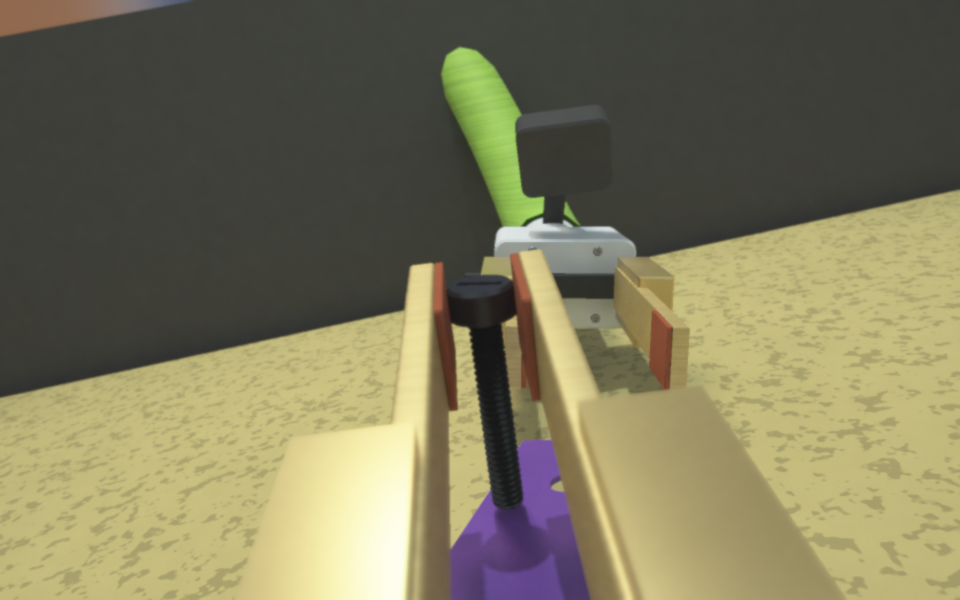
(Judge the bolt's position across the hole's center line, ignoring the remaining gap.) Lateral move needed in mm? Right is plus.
15.1 mm
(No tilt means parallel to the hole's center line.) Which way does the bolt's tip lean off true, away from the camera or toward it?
Away
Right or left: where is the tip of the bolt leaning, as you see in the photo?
left
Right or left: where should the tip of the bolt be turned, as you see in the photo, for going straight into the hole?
right
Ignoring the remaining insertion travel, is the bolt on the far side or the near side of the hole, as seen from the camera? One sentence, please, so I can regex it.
It is on the near side.
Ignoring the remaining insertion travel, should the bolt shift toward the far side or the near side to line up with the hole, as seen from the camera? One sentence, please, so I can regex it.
It should shift toward the far side.
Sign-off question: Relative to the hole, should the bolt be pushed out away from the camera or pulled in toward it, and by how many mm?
Out away from the camera, 8.0 mm
